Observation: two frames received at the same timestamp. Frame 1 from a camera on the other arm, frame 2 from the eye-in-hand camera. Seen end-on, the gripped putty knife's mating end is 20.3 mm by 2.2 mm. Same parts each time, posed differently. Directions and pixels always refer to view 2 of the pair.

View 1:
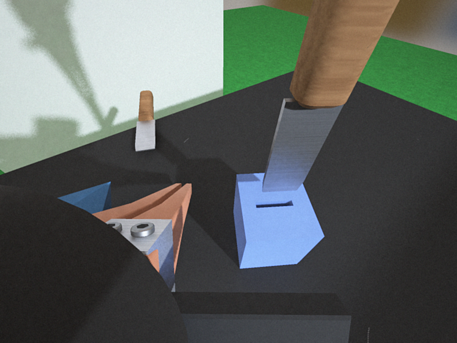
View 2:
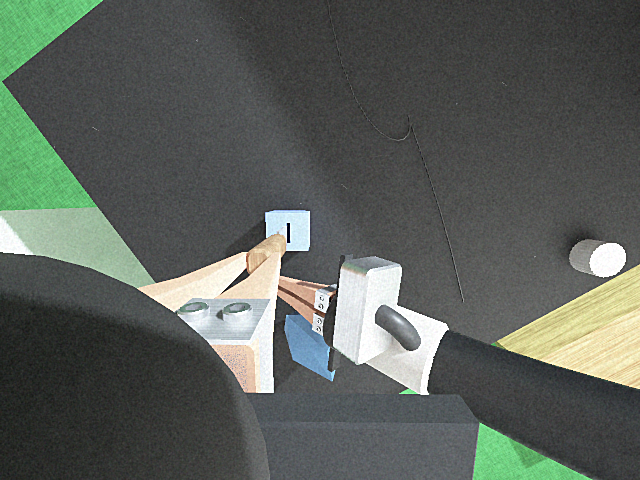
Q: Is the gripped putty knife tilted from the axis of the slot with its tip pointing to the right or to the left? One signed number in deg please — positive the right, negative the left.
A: 0
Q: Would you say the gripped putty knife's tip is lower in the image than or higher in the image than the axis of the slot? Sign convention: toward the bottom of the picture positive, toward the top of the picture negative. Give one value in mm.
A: 0.0
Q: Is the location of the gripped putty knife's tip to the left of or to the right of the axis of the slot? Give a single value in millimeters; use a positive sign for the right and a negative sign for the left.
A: 0.0
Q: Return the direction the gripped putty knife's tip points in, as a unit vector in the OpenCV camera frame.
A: [0.01, -0.16, 0.99]

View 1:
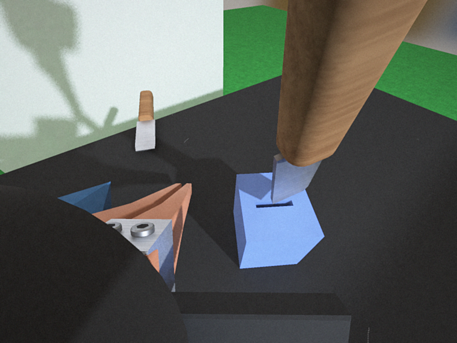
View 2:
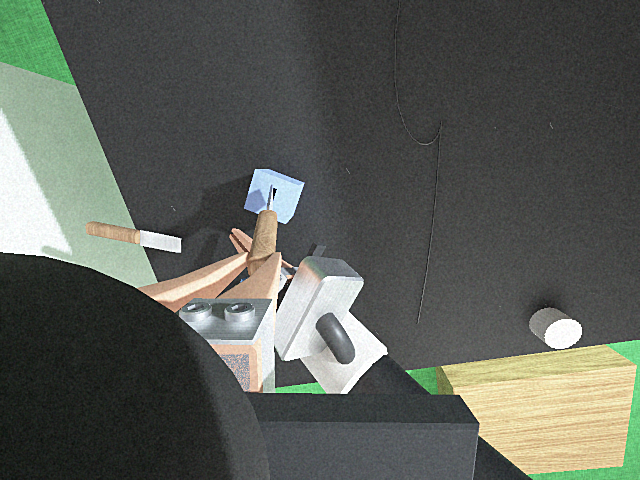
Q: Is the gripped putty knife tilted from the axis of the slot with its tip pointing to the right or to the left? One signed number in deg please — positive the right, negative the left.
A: -9
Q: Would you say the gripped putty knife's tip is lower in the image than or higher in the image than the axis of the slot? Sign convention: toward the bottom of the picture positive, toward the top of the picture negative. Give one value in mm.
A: -5.7
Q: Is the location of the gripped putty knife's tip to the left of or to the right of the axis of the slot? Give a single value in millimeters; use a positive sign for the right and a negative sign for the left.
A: +2.3
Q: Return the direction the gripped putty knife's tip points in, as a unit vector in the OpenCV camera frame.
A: [-0.10, -0.53, 0.84]

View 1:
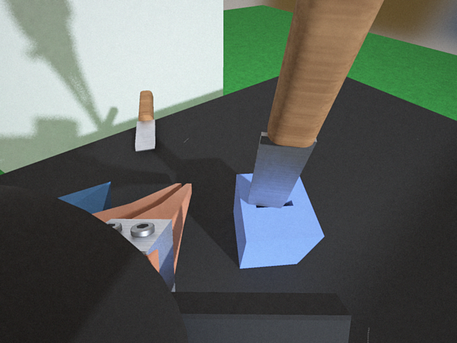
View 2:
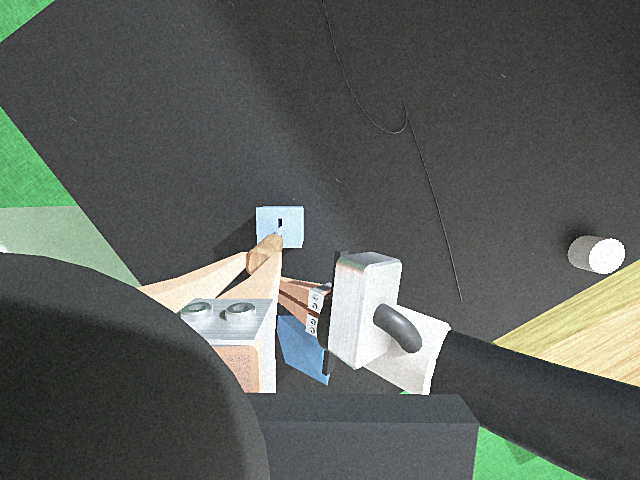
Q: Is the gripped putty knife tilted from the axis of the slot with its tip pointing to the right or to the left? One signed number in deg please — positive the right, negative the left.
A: -2
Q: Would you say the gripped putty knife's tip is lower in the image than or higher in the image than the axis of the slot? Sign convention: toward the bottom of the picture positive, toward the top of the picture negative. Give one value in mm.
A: +5.9
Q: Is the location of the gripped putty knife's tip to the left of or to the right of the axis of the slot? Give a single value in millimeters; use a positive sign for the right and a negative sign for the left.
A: +0.8
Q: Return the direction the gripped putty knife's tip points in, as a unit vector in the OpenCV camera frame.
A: [-0.04, -0.16, 0.99]

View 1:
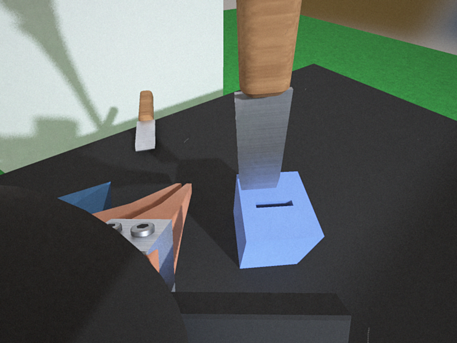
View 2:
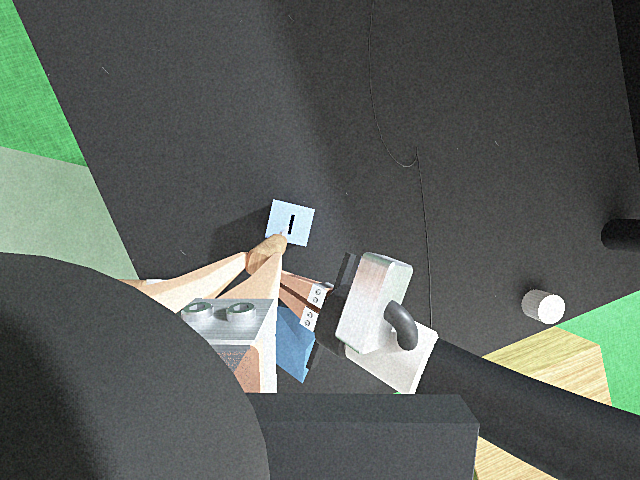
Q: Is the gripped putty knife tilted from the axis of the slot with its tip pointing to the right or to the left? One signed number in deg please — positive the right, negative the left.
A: +7
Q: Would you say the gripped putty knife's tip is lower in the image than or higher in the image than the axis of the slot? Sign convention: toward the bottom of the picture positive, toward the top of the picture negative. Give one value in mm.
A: +10.0
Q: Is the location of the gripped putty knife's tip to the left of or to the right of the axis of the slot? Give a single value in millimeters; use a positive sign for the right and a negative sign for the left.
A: -4.7
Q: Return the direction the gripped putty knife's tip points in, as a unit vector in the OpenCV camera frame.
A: [0.01, -0.16, 0.99]
